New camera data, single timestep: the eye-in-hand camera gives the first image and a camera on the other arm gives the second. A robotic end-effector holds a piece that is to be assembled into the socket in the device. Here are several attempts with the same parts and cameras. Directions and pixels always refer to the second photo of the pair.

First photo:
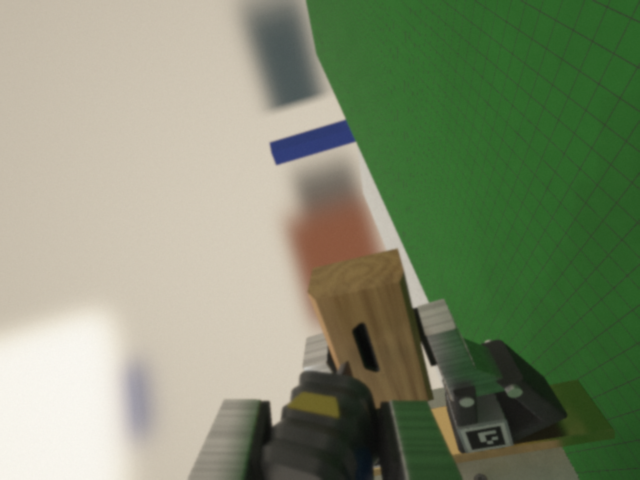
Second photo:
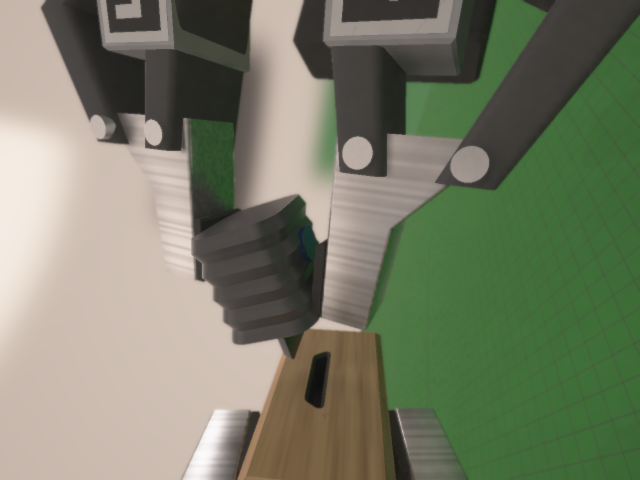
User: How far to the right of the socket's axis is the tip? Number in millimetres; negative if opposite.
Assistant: -4.6
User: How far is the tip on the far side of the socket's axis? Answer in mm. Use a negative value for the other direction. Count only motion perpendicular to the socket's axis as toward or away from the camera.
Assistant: 0.2
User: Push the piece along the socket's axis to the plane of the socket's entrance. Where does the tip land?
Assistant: x=299, y=376
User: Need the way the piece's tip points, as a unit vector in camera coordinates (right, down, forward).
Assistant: [0.30, 0.90, 0.30]

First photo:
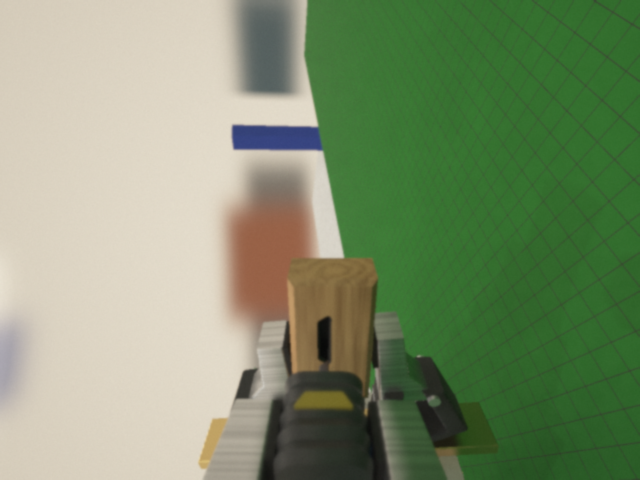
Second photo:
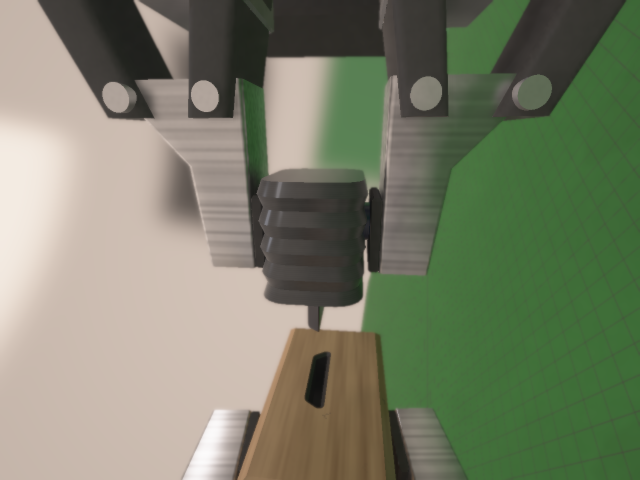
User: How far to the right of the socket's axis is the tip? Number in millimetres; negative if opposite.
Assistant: 0.0
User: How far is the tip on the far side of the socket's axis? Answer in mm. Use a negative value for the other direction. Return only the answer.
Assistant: 0.0
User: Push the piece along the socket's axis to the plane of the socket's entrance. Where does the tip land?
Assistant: x=318, y=376
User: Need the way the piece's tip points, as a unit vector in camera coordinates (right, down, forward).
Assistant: [0.00, 0.94, 0.34]

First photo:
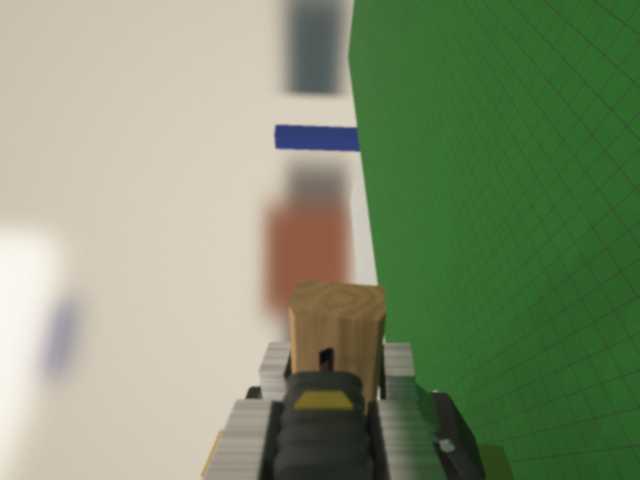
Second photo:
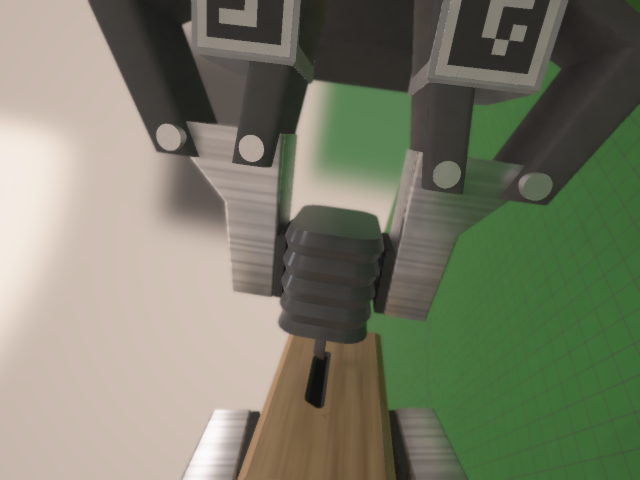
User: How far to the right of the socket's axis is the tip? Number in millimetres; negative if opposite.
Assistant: 0.8
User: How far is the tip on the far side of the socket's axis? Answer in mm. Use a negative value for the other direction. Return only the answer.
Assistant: 4.0
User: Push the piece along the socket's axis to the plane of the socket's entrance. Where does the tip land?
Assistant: x=321, y=365
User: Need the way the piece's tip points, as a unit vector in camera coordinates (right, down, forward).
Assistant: [-0.12, 0.93, 0.35]

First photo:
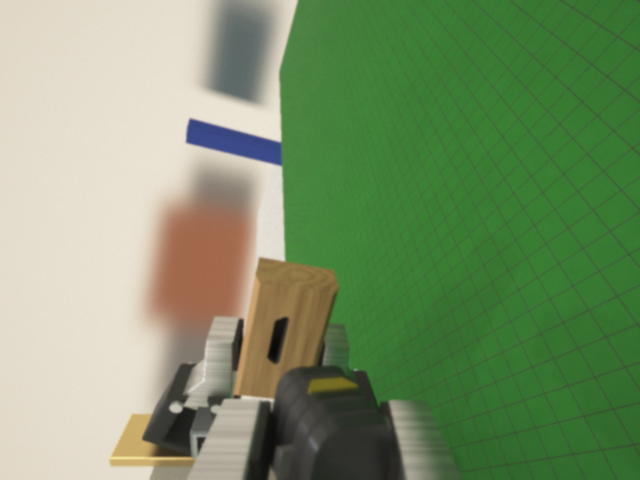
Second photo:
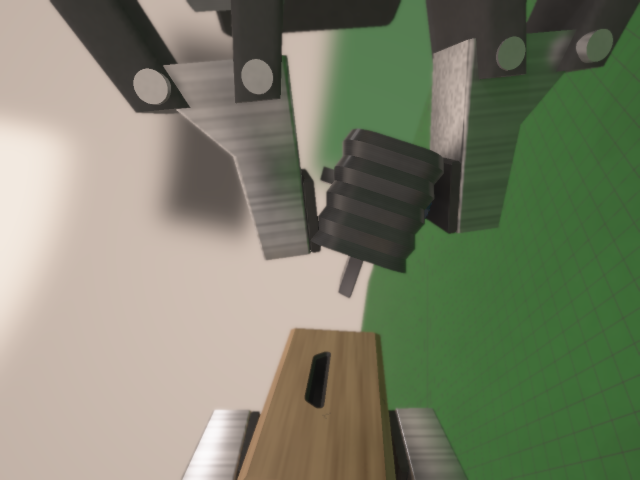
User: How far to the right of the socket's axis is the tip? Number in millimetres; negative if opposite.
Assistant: 5.7
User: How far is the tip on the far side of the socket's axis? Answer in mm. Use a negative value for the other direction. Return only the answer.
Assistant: 0.2
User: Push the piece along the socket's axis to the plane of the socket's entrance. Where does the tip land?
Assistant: x=342, y=376
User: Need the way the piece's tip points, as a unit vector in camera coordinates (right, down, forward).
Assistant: [-0.32, 0.94, 0.13]
